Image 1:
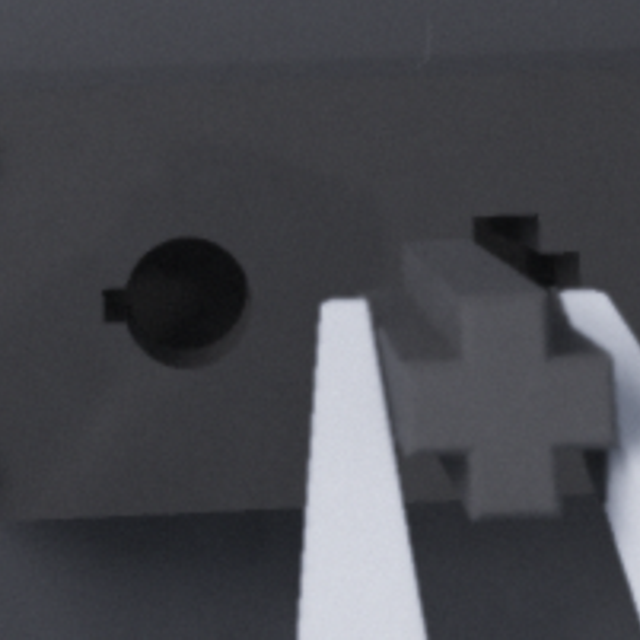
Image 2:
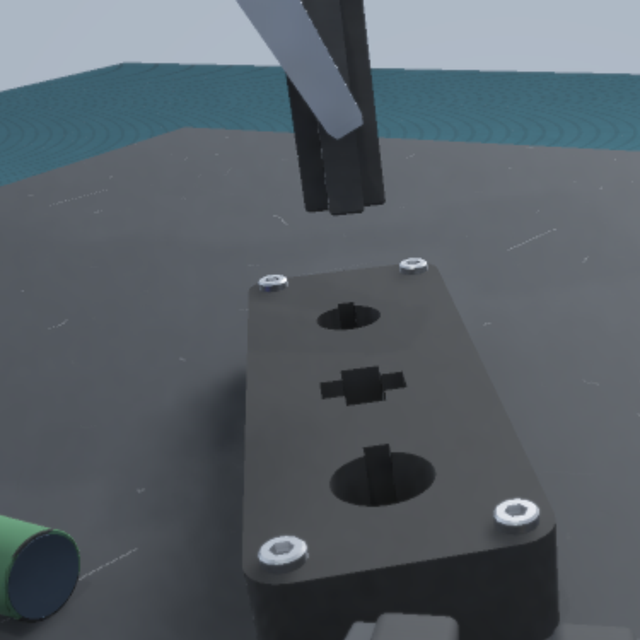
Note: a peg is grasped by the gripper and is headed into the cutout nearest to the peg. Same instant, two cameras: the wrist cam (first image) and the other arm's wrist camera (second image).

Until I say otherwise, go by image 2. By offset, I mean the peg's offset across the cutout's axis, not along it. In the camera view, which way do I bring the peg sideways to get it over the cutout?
To the left
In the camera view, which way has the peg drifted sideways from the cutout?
To the right
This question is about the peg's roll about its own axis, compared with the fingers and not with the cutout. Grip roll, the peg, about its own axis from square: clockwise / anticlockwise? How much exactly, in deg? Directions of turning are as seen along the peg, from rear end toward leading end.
0°
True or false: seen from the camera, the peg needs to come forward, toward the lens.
True
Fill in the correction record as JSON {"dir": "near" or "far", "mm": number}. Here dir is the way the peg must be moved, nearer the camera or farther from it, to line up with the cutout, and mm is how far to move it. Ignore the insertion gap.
{"dir": "near", "mm": 11.8}
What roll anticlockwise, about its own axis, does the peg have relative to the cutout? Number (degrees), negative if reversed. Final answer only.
0
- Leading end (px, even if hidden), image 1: [438, 321]
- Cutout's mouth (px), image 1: [509, 289]
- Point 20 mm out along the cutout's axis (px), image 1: [550, 316]
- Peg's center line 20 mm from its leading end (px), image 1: [471, 360]
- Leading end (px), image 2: [344, 205]
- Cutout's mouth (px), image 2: [363, 385]
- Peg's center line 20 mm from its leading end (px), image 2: [329, 88]
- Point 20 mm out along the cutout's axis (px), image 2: [349, 279]
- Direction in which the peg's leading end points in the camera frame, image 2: [0.06, 0.90, 0.44]
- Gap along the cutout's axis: 29.6 mm
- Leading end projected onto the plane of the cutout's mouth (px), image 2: [364, 358]
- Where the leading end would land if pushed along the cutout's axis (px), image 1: [398, 281]
